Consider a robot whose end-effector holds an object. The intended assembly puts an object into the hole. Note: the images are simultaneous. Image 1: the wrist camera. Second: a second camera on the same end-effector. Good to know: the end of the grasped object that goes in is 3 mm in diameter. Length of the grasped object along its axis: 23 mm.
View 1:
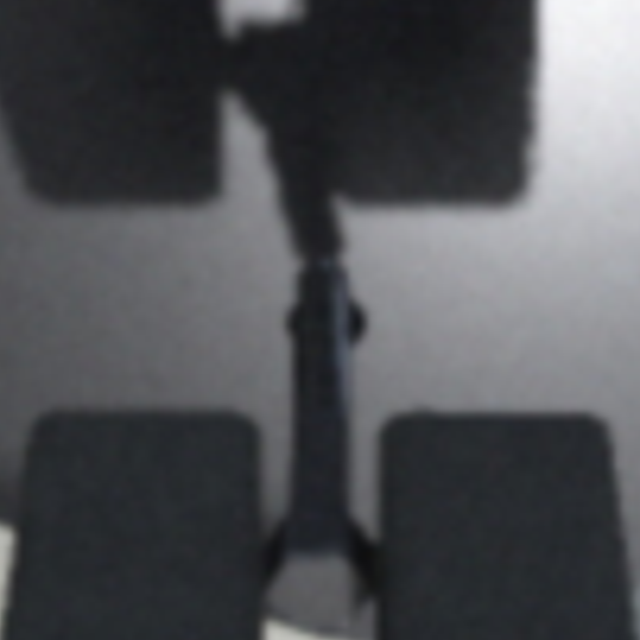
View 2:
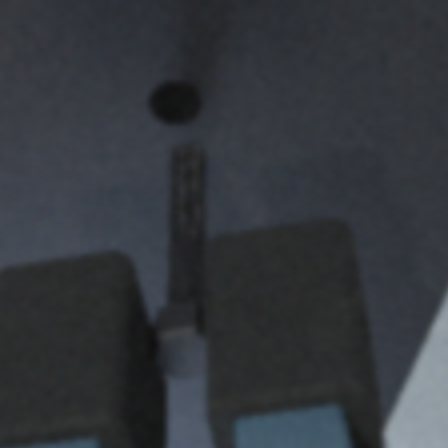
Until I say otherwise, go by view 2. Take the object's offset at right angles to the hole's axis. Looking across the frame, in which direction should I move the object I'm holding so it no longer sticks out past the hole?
To the left.
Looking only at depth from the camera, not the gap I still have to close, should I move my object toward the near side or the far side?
Toward the near side.
